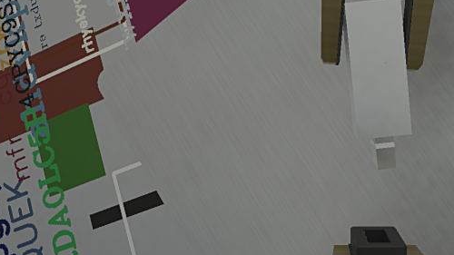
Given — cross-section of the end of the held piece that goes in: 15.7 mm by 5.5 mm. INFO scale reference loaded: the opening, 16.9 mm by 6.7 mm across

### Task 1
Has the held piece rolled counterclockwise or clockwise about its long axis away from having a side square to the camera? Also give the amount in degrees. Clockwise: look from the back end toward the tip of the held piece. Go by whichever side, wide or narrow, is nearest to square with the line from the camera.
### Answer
counterclockwise, 6 degrees

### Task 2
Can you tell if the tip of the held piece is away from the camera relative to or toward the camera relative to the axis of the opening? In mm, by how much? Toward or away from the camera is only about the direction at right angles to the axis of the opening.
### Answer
0 mm

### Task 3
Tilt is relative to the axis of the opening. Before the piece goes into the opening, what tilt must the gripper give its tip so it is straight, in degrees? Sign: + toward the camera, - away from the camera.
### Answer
+3°
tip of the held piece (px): (383, 164)
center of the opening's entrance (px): (376, 235)
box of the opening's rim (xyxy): [364, 229, 391, 242]
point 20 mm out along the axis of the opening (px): (377, 173)
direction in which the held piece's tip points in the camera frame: [0.11, 0.98, 0.15]
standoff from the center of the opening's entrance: 23 mm
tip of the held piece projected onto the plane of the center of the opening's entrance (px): (383, 235)
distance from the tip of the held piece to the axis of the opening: 2 mm
